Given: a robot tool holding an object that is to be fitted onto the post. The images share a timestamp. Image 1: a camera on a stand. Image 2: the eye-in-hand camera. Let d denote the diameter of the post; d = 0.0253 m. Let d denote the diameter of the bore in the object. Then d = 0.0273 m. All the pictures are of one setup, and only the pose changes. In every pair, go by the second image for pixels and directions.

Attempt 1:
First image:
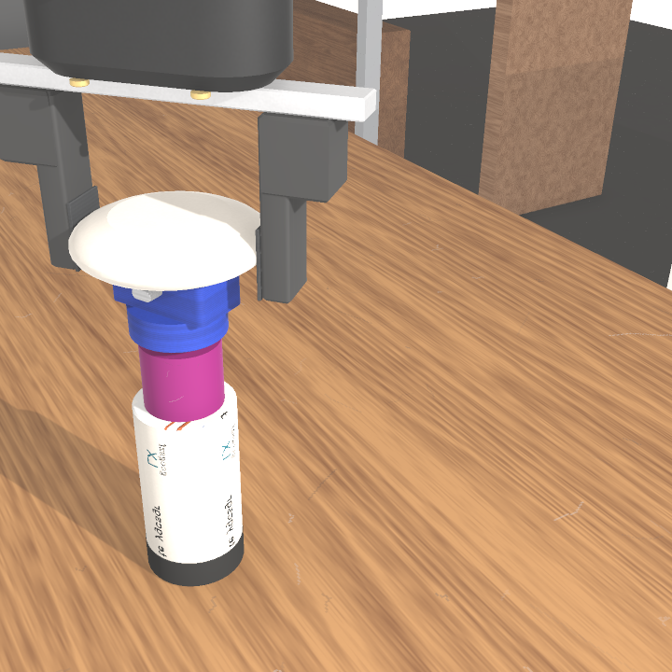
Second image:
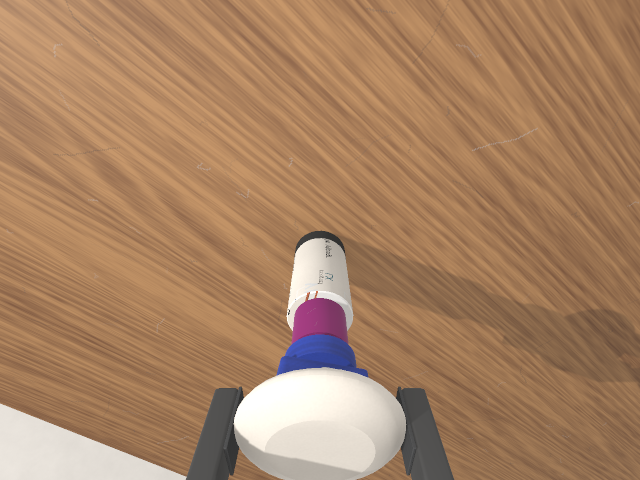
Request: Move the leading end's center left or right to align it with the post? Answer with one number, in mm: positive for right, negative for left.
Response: 0.0

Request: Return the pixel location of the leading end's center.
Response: [320, 360]

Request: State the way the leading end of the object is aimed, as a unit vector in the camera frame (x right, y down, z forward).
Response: [0.00, -0.47, 0.88]

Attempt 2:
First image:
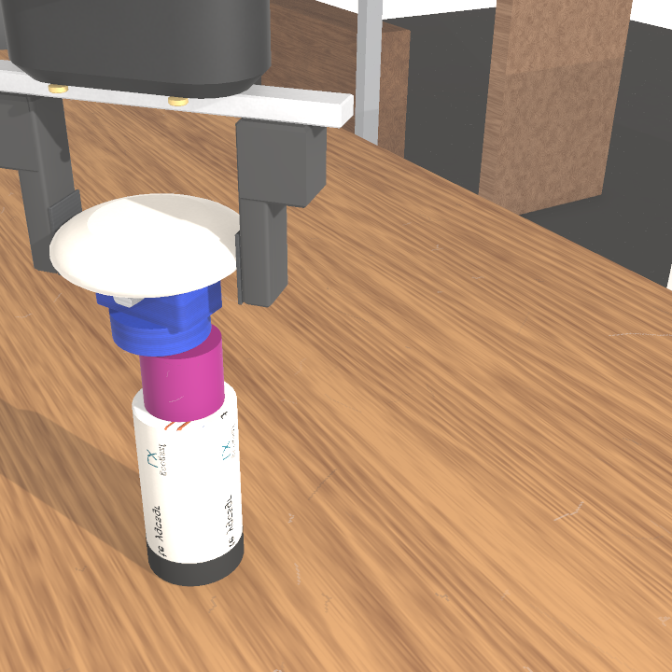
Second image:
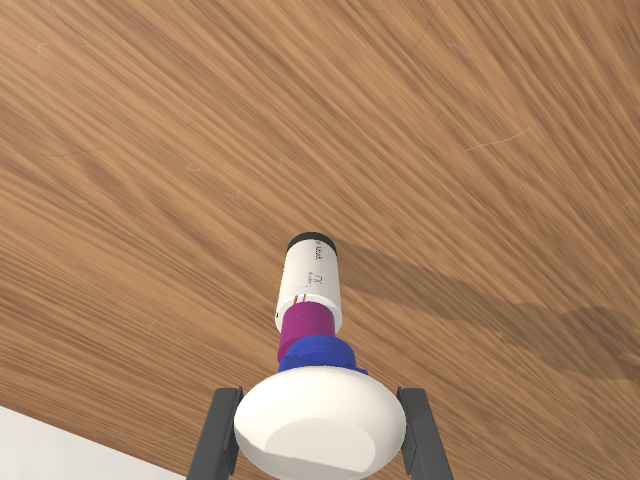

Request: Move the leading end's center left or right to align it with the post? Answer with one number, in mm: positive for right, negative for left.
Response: -5.6

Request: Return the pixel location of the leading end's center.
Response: [320, 360]

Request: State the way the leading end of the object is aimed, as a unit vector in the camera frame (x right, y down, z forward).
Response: [0.00, -0.45, 0.89]

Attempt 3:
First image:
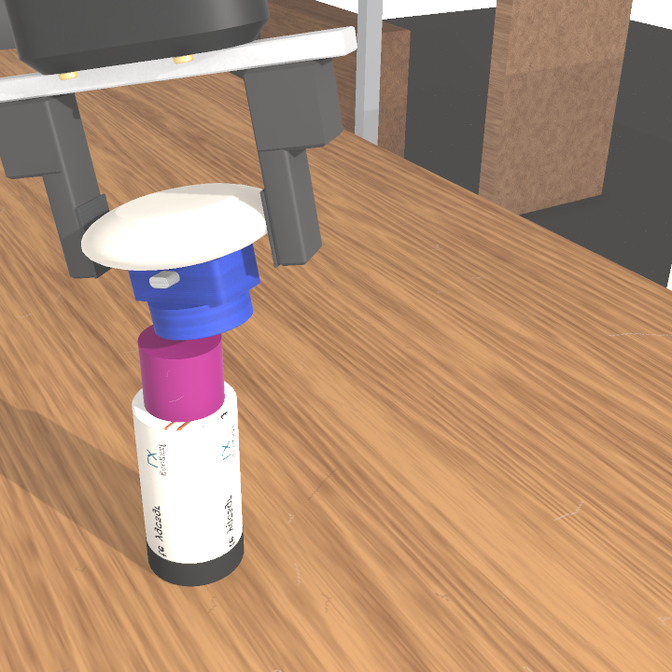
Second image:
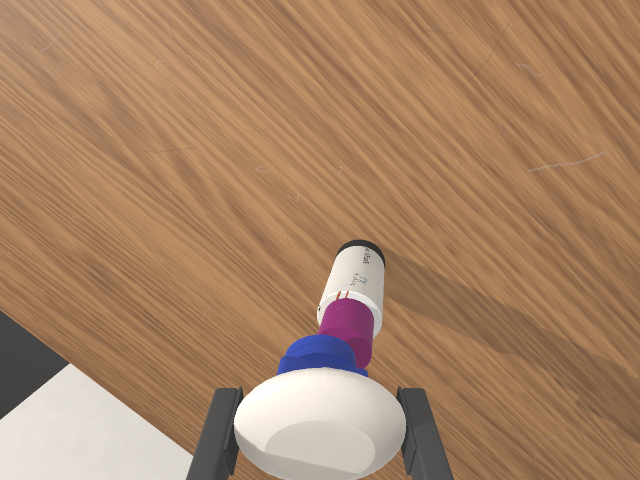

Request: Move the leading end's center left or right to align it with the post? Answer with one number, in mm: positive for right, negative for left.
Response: 8.5

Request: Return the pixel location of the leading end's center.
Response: [320, 360]

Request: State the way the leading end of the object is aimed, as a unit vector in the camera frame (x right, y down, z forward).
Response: [0.00, -0.47, 0.88]

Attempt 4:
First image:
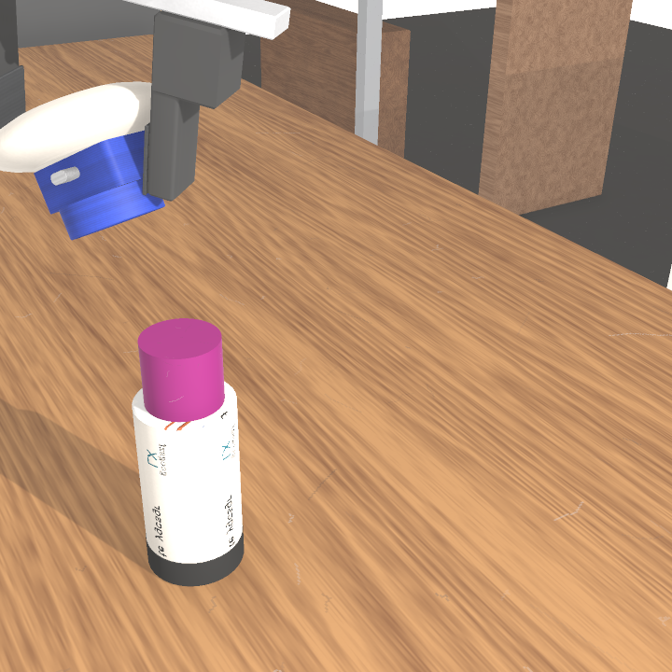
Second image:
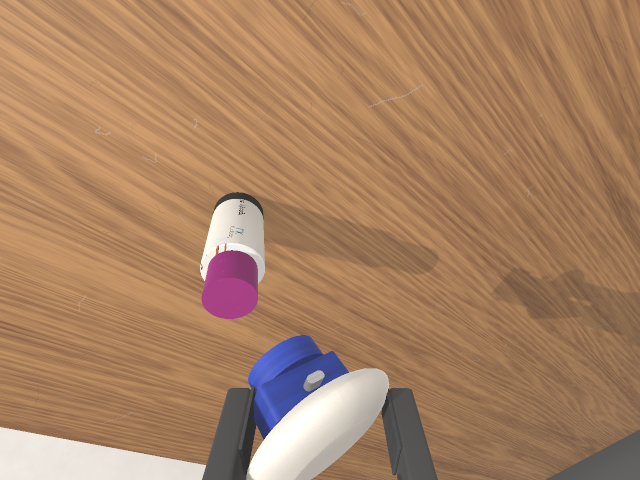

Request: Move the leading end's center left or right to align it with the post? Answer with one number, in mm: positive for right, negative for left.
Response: -22.1

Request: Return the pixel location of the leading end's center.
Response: [281, 360]

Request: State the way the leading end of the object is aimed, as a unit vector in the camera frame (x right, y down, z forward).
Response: [-0.56, -0.59, 0.58]

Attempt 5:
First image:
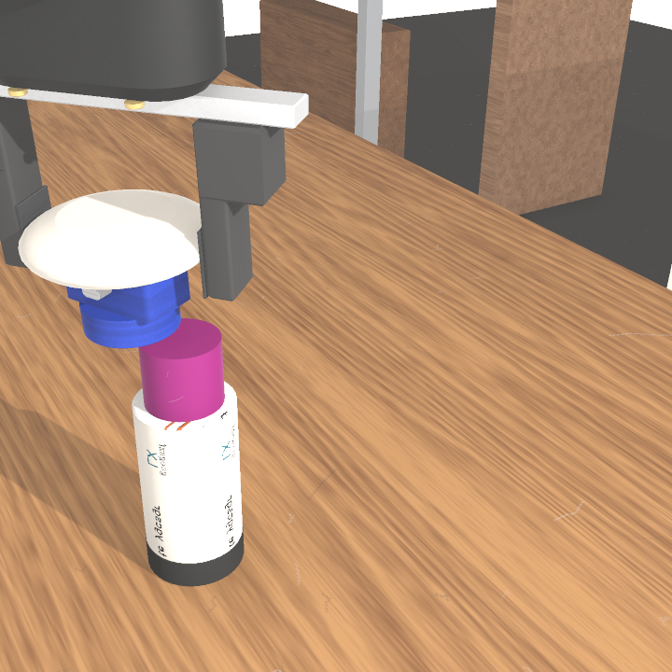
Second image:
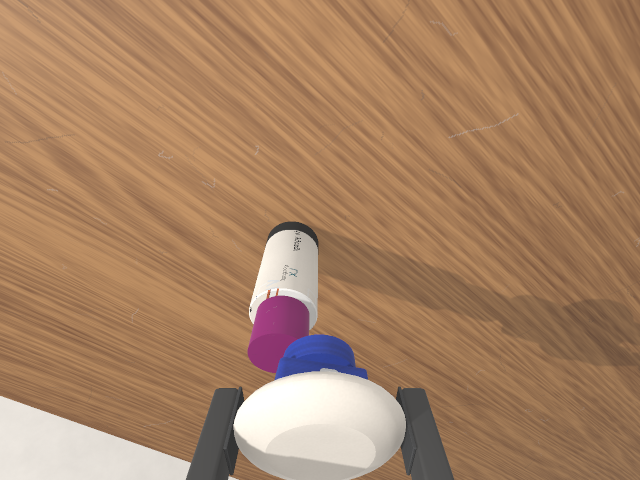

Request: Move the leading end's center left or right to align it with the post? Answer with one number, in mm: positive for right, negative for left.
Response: -17.2

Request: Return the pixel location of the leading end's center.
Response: [318, 359]

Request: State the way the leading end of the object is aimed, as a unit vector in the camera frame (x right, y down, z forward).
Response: [-0.02, -0.50, 0.87]
